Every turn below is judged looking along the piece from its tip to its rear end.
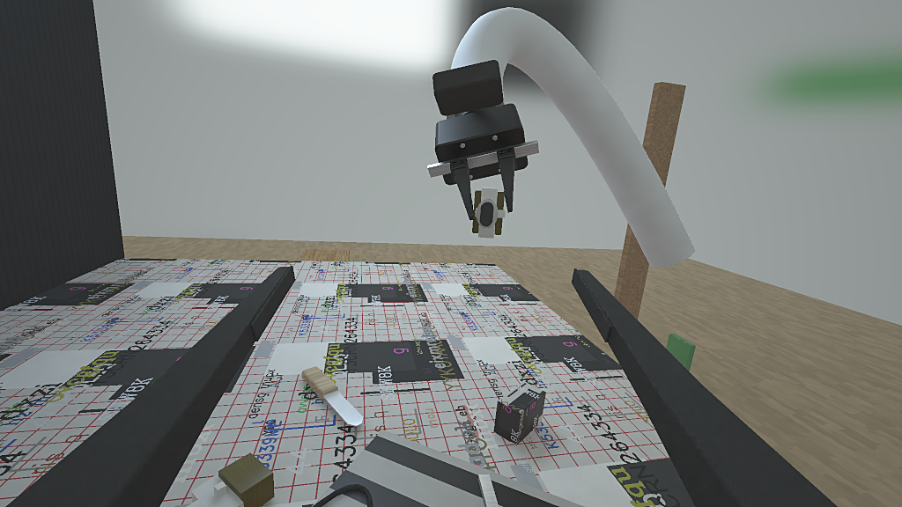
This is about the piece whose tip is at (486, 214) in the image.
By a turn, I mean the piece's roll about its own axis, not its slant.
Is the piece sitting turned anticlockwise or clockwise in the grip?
clockwise
